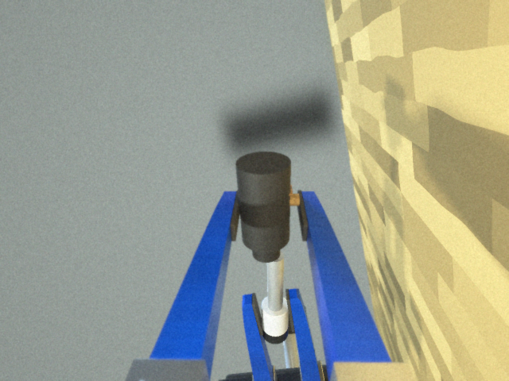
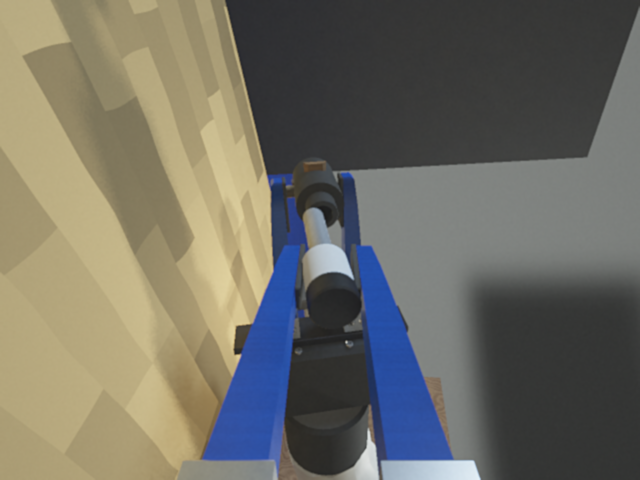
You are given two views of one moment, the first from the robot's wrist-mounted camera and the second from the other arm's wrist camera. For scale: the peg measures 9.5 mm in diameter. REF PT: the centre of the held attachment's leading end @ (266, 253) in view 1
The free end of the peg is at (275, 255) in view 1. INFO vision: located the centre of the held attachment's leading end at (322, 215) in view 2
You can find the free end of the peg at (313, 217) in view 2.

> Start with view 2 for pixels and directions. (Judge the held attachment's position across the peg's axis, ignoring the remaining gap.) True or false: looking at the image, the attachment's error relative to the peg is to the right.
True
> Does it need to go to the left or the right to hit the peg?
left
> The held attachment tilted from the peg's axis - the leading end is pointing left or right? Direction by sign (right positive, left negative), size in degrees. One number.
-1
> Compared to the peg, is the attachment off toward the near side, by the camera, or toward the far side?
Toward the far side, 1.4 mm.
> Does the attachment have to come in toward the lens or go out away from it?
in
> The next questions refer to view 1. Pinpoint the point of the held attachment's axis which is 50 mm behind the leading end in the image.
(263, 170)
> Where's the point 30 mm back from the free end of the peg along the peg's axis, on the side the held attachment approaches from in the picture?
(275, 210)
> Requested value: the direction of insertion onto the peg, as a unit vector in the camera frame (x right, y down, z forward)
[0.02, 0.86, 0.51]
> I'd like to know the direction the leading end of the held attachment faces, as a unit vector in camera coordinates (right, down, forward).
[0.04, 0.86, 0.51]
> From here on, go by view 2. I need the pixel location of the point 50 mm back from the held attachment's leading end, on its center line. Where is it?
(313, 179)
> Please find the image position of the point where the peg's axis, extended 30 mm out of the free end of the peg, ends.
(307, 193)
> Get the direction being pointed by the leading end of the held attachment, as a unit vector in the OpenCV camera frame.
[0.12, 0.50, -0.86]
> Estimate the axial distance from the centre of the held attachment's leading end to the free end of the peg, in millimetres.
2.2 mm
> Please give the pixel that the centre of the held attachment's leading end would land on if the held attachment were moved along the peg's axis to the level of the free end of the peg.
(323, 217)
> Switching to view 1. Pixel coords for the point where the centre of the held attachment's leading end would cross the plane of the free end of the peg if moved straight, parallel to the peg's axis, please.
(266, 256)
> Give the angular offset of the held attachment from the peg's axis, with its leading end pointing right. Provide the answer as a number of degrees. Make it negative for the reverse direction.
1
